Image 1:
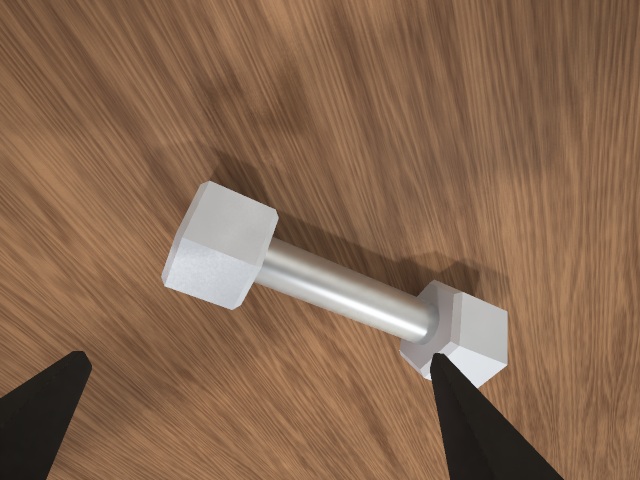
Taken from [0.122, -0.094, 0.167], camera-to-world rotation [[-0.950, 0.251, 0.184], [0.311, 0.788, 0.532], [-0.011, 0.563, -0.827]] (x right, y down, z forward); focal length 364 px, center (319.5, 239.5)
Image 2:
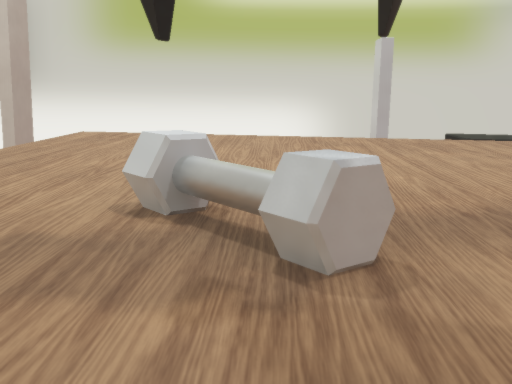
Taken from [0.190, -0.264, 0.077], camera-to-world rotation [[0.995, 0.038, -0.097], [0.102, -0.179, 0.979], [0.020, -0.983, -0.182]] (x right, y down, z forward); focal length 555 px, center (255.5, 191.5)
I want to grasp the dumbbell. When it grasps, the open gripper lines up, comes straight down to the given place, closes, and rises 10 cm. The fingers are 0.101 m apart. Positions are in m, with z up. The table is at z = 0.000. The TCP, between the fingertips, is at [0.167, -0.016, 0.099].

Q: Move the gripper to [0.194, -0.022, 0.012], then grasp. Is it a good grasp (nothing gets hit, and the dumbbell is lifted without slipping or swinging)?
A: No
